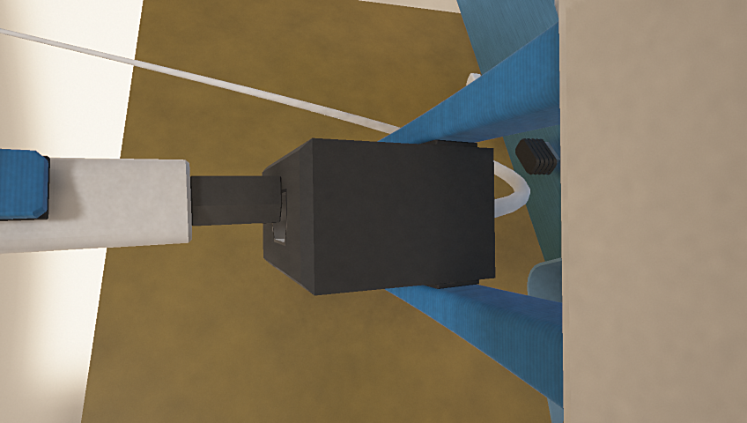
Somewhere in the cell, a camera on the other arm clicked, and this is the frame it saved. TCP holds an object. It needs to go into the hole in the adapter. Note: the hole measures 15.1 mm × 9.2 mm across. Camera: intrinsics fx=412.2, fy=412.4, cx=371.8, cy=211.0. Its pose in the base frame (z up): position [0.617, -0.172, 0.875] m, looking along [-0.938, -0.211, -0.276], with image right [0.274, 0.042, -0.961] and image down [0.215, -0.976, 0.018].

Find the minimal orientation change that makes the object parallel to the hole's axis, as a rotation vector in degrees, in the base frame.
[-1, -2, 0]
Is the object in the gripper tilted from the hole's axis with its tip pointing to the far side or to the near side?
far side
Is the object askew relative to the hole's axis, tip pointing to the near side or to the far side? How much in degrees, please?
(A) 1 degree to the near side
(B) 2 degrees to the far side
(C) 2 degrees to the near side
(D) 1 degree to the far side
B
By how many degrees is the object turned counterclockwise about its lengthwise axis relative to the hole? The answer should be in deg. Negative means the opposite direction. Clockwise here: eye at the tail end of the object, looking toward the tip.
0
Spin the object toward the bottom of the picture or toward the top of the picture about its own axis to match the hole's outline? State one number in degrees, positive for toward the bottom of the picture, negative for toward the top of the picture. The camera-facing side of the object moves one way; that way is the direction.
0
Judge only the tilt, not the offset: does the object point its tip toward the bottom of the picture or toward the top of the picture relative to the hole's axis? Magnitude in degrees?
up, 1 degree
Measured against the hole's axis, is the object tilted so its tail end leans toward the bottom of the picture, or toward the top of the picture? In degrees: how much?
down, 1 degree
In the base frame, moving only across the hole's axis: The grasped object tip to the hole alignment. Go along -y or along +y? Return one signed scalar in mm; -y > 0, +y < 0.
3
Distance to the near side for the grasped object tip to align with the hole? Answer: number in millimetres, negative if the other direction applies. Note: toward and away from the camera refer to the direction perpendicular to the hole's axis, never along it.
3
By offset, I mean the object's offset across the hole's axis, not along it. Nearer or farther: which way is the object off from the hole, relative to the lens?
Farther
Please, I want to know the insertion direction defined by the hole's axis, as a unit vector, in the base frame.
[-0.12, -0.03, -0.99]
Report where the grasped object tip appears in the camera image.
x=274, y=200
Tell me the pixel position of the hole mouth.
x=278, y=217
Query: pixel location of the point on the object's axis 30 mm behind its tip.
x=98, y=204
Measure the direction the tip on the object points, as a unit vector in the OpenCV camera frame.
[0.91, -0.03, 0.42]
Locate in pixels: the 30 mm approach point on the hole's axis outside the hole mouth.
x=98, y=220
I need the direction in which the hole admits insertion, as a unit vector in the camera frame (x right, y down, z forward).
[0.92, -0.01, 0.39]
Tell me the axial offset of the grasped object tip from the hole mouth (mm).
0 mm
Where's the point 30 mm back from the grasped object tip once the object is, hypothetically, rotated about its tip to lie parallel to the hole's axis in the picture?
x=99, y=201
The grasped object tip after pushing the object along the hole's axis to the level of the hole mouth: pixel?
x=276, y=200
